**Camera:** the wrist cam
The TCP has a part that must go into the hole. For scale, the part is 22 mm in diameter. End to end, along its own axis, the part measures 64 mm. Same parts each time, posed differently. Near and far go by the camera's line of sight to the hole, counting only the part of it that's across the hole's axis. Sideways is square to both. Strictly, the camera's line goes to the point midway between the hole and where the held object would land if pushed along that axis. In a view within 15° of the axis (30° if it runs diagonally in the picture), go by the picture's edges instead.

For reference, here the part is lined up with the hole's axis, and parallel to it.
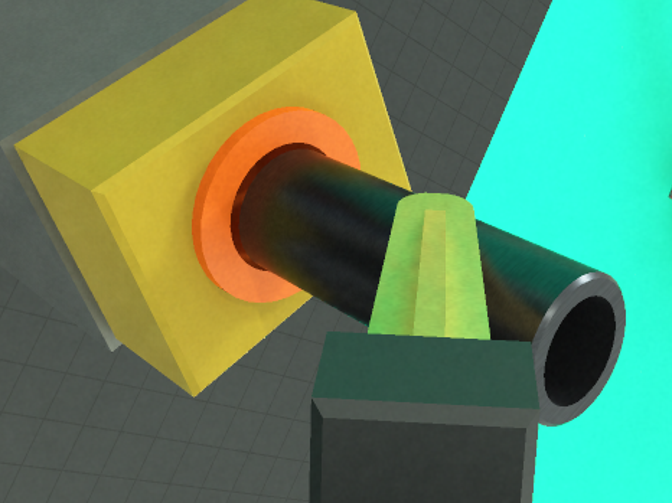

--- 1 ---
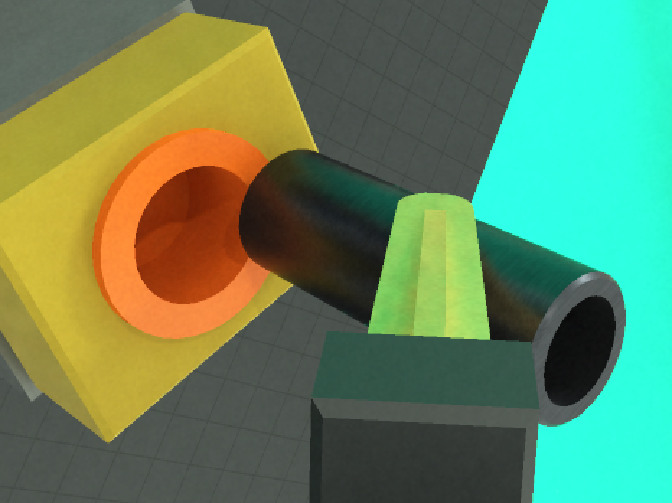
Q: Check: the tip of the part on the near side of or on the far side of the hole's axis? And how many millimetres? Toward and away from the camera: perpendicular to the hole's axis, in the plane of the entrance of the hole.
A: far side, 13.7 mm

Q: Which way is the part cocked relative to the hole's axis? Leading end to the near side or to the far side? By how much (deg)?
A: near side, 3 degrees

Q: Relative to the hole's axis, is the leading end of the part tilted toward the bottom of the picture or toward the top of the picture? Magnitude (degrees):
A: up, 3 degrees

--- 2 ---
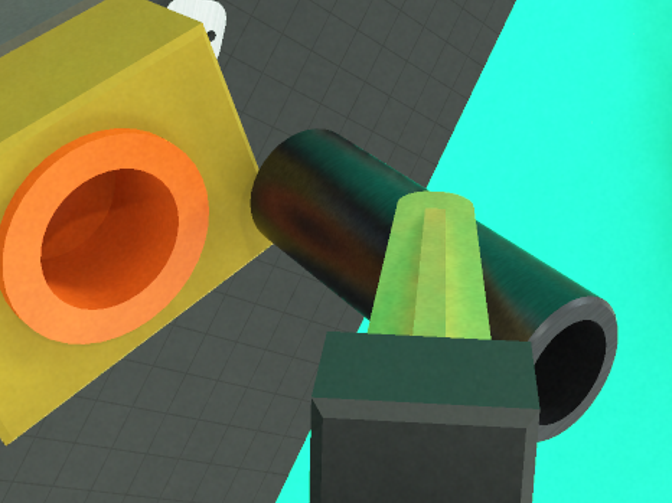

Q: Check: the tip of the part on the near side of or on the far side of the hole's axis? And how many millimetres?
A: far side, 24.6 mm

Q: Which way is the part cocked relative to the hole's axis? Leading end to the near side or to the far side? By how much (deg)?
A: 0 degrees

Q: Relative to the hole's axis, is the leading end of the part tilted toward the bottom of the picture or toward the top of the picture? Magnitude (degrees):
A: up, 5 degrees

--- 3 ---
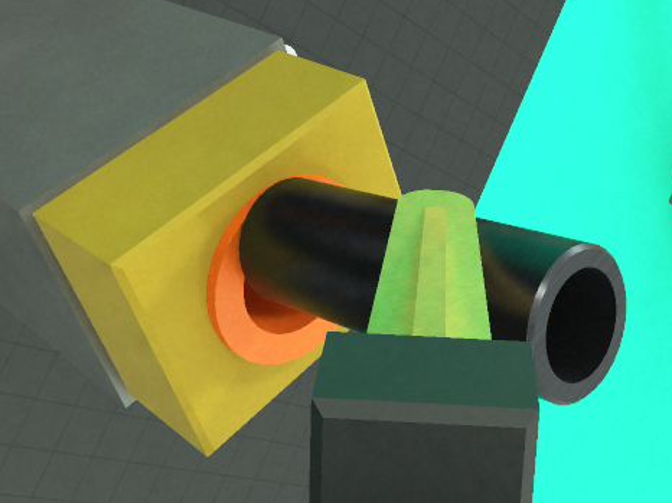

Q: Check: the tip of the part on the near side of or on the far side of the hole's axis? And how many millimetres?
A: near side, 7.1 mm

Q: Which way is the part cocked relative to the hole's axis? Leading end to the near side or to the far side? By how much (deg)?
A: far side, 5 degrees

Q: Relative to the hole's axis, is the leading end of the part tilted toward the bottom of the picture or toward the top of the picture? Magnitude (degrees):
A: down, 7 degrees

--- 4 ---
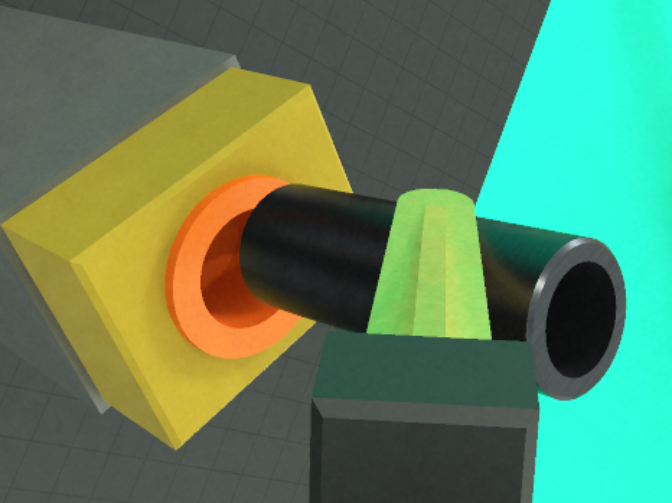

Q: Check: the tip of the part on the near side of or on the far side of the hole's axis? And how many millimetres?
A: near side, 8.6 mm

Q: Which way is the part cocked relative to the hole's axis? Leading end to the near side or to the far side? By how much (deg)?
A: far side, 3 degrees

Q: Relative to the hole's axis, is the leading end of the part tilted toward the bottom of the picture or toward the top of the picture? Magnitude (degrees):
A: down, 5 degrees

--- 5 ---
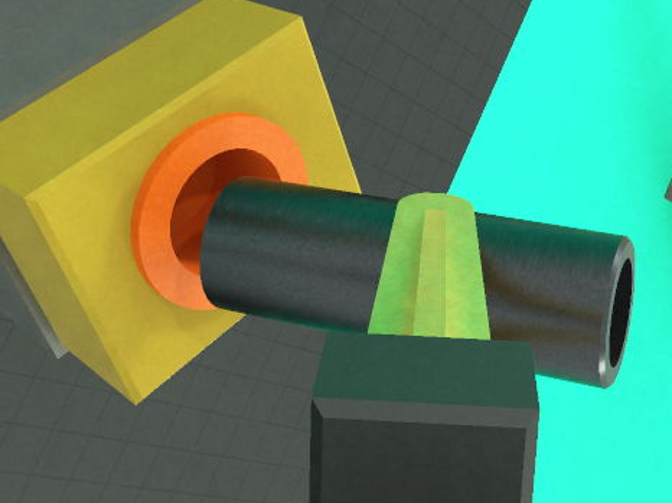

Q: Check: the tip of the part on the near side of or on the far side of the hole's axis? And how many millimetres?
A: near side, 4.4 mm

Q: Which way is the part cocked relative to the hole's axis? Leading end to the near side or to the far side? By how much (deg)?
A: near side, 18 degrees

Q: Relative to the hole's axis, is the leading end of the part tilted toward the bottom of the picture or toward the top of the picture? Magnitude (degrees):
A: down, 16 degrees

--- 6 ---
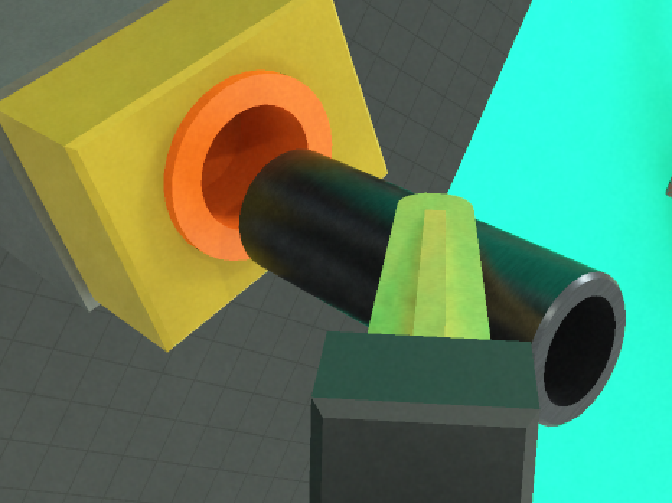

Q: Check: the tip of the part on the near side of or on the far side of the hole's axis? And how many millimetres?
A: far side, 2.1 mm

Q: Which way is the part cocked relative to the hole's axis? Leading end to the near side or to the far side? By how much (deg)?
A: 0 degrees

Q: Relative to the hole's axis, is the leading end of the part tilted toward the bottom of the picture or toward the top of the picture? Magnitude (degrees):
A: 0 degrees

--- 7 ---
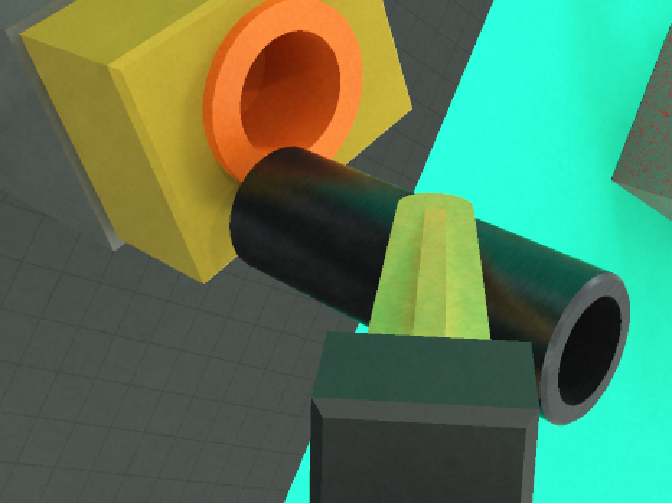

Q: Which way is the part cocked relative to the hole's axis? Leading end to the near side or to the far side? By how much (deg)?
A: near side, 2 degrees

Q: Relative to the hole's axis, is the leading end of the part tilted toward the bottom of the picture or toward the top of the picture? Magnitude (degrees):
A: up, 1 degree
